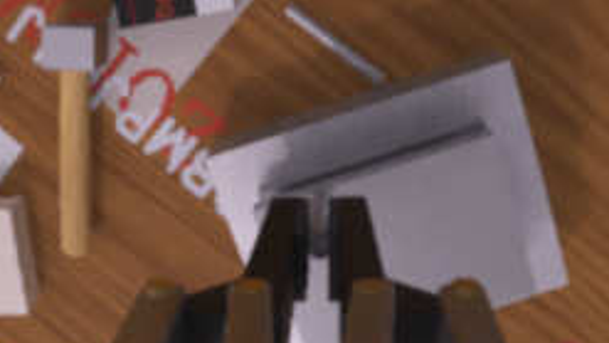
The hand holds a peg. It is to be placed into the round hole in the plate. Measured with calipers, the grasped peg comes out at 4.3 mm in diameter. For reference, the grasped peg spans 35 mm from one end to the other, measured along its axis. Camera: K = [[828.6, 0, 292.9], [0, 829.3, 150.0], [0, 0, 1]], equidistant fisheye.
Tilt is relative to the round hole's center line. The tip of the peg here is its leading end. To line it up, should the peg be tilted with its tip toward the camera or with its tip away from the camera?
Tilt it 5° with its tip toward the camera.
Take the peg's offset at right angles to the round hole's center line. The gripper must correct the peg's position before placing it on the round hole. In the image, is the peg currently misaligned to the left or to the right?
To the left
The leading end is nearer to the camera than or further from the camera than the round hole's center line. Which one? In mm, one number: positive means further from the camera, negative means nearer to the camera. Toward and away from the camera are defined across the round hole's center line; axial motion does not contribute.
-14
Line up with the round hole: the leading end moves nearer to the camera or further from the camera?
further
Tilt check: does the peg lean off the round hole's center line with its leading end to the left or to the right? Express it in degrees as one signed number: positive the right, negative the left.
-1
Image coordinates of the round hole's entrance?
[320, 250]
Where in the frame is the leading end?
[318, 202]
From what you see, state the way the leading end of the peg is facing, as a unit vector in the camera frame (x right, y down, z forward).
[0.02, -0.18, 0.98]
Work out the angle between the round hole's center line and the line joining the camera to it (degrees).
22
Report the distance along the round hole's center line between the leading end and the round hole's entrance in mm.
2 mm
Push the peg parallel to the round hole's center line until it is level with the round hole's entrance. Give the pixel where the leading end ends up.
[318, 200]
